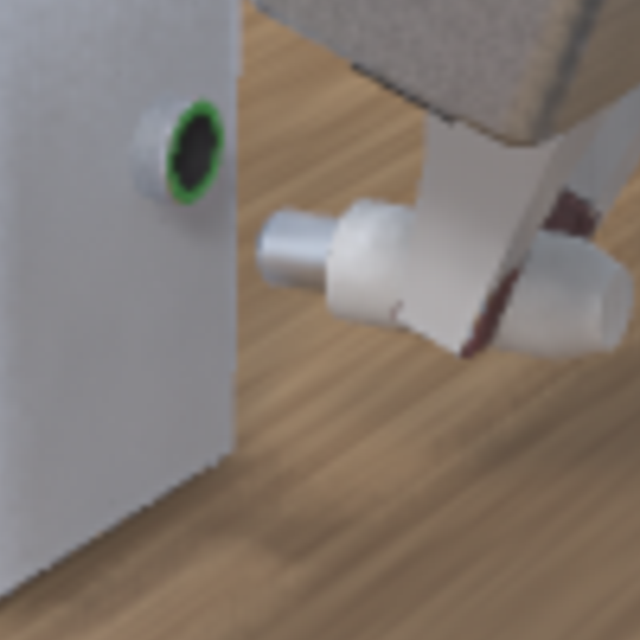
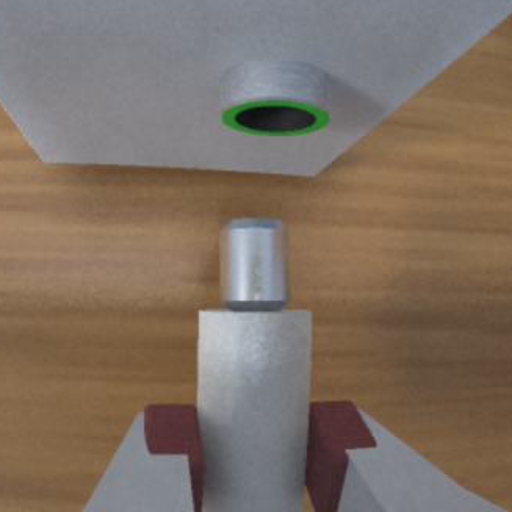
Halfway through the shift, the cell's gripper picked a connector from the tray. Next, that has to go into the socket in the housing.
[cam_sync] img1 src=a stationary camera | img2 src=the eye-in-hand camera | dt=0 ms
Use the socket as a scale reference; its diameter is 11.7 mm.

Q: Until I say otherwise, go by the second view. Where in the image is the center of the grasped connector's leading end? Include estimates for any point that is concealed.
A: (255, 221)
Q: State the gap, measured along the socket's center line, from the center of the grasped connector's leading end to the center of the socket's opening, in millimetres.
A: 13
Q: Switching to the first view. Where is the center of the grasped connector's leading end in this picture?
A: (268, 244)
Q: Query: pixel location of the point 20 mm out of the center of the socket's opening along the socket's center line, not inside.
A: (314, 171)
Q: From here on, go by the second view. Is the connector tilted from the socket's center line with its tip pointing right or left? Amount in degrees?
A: 2° left
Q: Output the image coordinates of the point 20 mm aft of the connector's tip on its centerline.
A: (254, 349)
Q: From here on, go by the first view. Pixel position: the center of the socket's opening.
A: (195, 151)
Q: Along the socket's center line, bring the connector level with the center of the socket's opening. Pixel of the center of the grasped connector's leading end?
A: (192, 231)
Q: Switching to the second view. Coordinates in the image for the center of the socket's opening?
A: (275, 119)
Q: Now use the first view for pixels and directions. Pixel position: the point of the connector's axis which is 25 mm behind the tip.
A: (422, 272)
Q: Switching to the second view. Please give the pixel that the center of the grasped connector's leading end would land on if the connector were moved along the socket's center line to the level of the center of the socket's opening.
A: (256, 143)
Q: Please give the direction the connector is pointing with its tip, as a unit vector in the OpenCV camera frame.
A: [0.01, -1.00, 0.04]
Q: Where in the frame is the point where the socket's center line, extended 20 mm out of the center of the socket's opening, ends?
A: (273, 261)
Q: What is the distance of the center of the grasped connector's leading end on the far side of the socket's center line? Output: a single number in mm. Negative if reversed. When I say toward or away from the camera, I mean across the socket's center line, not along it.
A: +12
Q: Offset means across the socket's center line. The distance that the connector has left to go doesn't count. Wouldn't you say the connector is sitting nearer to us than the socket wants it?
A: No
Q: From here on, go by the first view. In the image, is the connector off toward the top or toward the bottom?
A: Bottom
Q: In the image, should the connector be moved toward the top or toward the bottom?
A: Top
